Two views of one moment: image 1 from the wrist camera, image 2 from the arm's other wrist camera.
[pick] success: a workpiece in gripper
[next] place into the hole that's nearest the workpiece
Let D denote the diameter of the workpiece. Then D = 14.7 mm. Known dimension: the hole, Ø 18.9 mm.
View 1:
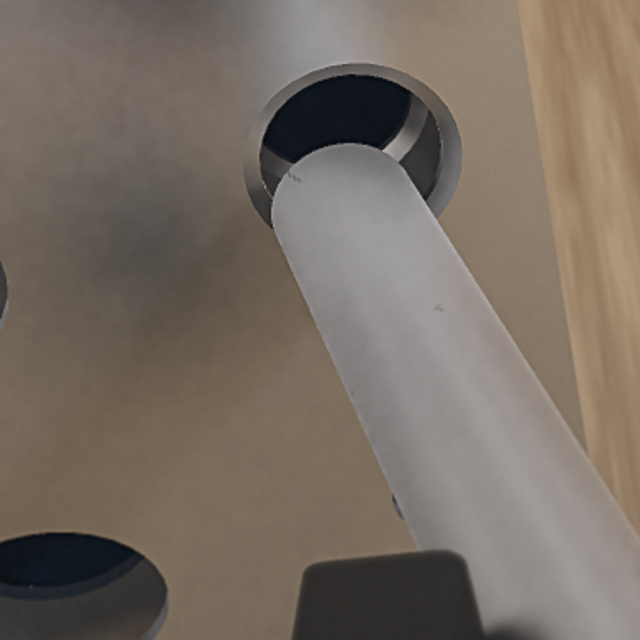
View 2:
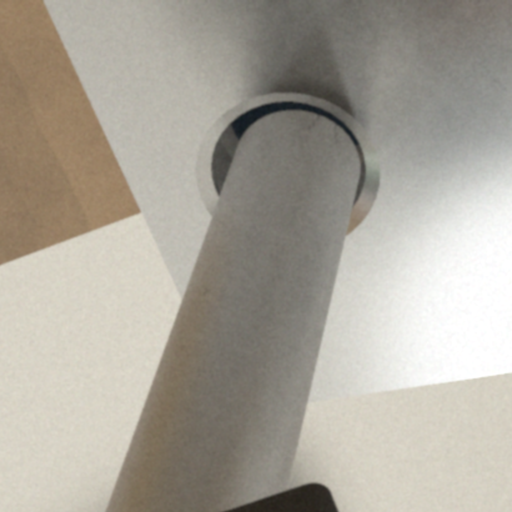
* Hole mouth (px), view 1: (356, 165)
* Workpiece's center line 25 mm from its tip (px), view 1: (416, 342)
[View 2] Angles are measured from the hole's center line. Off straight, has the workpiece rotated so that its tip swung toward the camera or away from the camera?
Toward the camera
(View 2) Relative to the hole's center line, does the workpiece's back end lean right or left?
Left
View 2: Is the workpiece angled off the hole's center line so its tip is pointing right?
Yes
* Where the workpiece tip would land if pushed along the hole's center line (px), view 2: (299, 152)
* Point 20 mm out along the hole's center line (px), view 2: (268, 279)
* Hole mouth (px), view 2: (286, 177)
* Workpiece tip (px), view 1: (344, 209)
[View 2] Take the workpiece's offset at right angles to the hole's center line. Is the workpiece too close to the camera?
Yes.
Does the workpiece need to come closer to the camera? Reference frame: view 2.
No.
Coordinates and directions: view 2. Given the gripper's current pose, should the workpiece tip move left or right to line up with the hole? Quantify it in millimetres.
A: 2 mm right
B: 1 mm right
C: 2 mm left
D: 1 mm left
D
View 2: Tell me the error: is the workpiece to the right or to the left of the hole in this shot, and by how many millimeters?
To the right, 1 millimeter
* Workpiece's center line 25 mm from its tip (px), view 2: (255, 305)
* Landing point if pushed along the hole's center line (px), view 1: (339, 194)
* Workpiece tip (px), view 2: (296, 166)
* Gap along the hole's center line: 3 mm
